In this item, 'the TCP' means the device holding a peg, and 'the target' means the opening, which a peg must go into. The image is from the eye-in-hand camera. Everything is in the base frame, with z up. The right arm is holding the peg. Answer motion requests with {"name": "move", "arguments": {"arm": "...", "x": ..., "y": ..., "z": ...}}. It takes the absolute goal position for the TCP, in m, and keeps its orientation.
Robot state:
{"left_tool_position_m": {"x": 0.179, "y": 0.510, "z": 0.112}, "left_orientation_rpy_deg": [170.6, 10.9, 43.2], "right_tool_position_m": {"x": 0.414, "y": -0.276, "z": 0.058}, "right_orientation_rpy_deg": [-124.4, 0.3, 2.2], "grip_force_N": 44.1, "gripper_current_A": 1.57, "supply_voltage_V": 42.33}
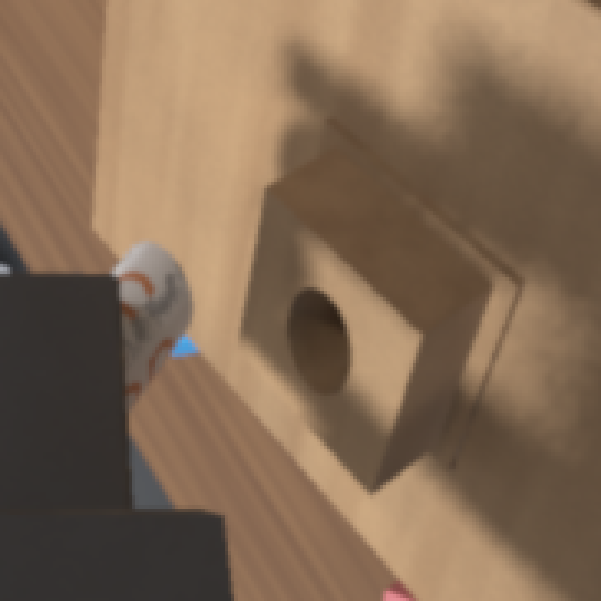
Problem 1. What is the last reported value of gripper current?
1.57 A
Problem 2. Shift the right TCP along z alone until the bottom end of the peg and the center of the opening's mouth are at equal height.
{"name": "move", "arguments": {"arm": "right", "x": 0.414, "y": -0.276, "z": 0.047}}
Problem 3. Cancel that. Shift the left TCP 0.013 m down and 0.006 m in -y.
{"name": "move", "arguments": {"arm": "left", "x": 0.179, "y": 0.504, "z": 0.099}}
